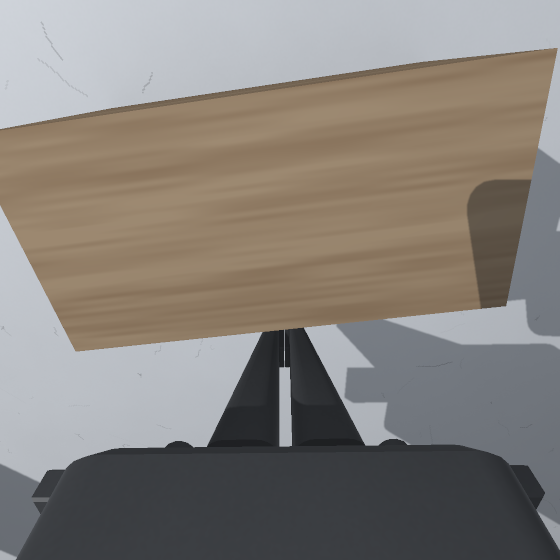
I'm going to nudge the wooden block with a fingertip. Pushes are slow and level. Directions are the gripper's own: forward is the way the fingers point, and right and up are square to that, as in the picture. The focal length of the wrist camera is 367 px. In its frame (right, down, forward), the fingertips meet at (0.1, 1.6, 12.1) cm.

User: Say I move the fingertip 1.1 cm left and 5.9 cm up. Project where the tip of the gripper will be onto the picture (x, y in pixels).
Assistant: (237, 137)

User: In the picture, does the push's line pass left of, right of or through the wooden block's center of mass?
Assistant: Left of it

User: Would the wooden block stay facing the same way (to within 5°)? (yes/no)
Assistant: no

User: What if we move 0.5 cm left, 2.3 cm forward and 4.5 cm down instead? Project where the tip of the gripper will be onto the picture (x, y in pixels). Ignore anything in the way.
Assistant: (274, 379)

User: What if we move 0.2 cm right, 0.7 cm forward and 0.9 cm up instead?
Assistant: (290, 294)

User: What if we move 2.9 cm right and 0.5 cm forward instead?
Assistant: (369, 318)

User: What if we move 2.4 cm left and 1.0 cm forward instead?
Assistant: (214, 312)

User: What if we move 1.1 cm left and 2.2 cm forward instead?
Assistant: (254, 293)
